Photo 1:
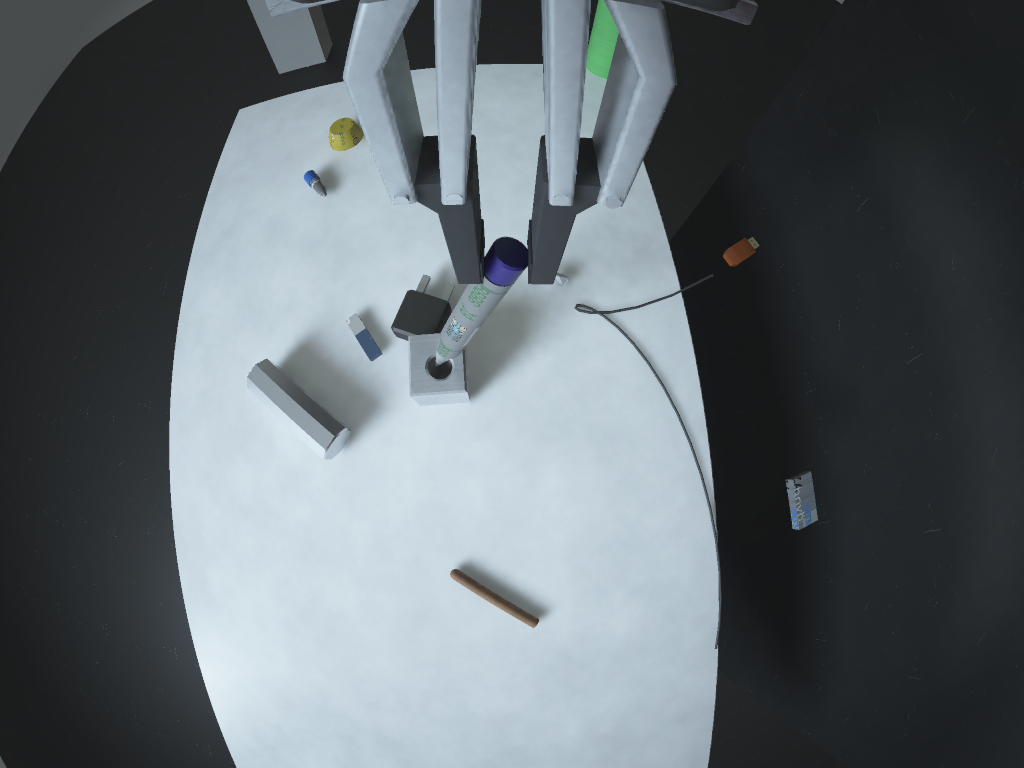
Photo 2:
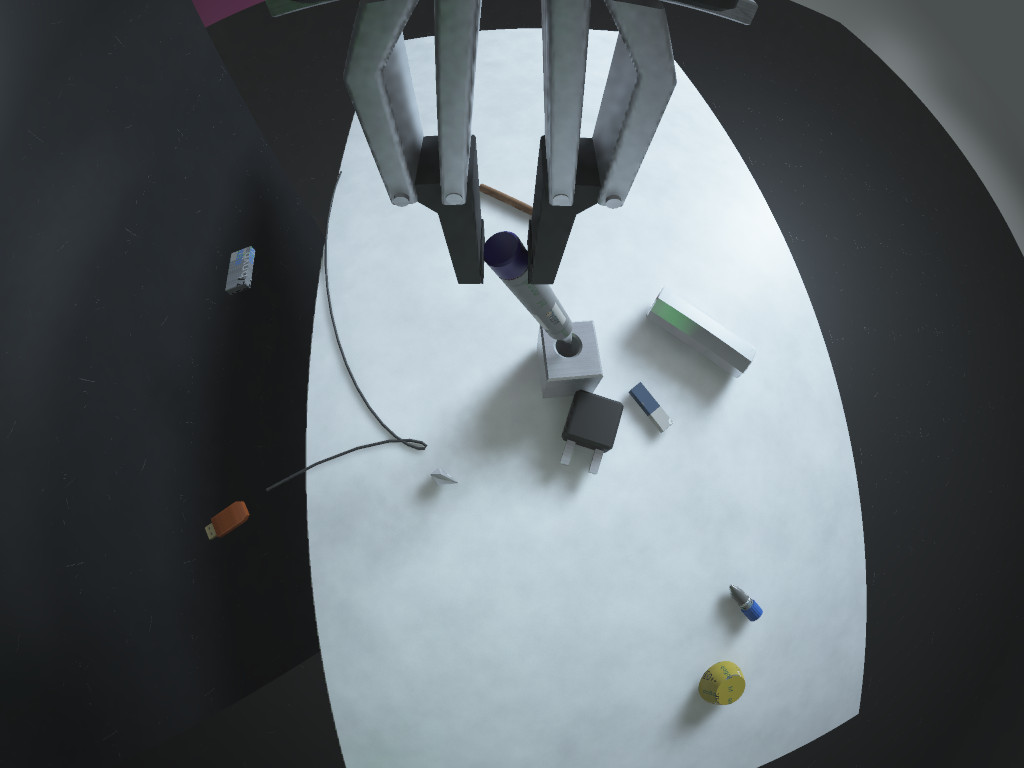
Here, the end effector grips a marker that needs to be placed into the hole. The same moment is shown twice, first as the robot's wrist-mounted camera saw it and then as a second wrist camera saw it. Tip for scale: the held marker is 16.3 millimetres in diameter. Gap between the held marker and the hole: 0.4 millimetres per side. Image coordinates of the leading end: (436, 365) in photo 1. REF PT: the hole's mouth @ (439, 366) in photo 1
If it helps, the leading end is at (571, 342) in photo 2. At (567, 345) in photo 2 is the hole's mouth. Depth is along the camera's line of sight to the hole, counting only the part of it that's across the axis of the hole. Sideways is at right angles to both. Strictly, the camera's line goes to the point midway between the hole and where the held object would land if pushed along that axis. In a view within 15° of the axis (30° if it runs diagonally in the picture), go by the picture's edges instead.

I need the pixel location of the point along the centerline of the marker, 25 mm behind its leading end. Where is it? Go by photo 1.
(445, 352)

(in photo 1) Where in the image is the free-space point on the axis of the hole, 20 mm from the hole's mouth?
(435, 359)

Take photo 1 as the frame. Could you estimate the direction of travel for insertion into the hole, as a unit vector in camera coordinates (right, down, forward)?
[-0.05, 0.20, 0.98]

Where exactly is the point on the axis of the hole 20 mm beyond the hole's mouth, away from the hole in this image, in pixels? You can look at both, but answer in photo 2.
(571, 333)

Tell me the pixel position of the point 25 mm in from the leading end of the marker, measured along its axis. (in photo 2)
(563, 331)

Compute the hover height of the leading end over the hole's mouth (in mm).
4

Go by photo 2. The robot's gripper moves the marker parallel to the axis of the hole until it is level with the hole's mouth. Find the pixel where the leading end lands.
(570, 345)

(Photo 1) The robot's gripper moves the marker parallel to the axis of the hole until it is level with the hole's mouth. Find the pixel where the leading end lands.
(437, 366)

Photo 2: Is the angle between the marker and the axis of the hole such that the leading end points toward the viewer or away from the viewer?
away

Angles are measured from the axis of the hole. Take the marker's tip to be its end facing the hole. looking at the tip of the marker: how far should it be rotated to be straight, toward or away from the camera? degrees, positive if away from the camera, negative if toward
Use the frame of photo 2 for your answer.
-12.2°

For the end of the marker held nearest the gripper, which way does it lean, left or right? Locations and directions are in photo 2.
left

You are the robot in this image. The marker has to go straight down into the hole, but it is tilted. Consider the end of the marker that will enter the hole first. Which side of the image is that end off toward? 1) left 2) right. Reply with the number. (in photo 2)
2
